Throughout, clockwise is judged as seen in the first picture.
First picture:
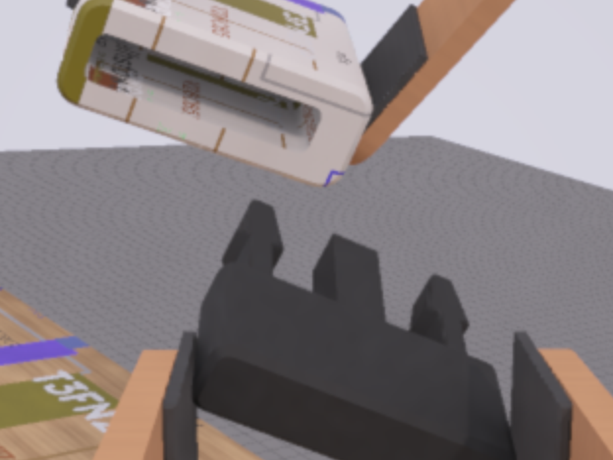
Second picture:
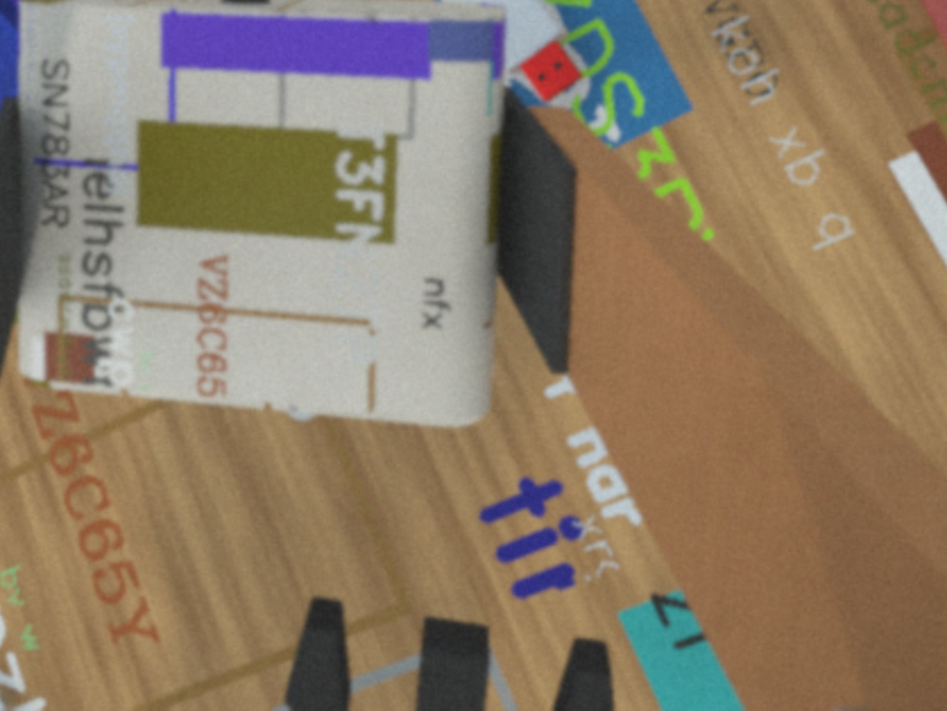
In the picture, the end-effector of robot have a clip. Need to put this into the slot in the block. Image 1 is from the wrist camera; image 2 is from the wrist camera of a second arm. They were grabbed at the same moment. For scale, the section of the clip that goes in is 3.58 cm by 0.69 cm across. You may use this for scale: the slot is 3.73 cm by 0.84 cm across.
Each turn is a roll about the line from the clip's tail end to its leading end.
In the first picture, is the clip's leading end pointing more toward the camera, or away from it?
Away
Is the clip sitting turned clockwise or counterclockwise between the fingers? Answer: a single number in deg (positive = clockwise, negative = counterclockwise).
25
